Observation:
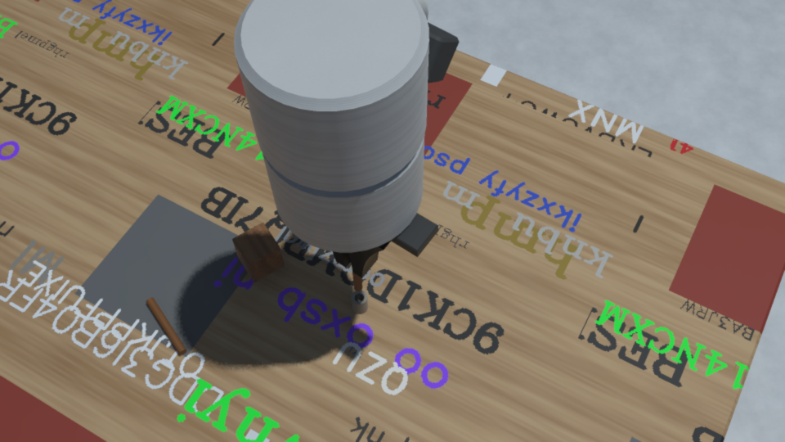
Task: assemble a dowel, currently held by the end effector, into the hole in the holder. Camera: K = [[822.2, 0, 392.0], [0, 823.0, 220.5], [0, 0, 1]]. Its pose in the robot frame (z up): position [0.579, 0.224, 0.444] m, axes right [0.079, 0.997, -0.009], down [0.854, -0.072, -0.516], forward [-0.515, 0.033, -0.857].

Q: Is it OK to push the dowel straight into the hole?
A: Yes. It's lined up and straight, so slide it straight in.
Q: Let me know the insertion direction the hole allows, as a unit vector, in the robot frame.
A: [0.00, 0.00, -1.00]
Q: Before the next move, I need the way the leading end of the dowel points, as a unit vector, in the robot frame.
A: [0.00, -0.01, -1.00]
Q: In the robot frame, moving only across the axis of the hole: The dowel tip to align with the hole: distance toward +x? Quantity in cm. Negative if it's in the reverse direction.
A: 0.00
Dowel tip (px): (358, 287)
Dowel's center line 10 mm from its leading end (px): (357, 279)
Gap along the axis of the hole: 1.24 cm
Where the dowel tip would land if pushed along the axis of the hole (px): (359, 297)
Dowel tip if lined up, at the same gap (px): (358, 287)
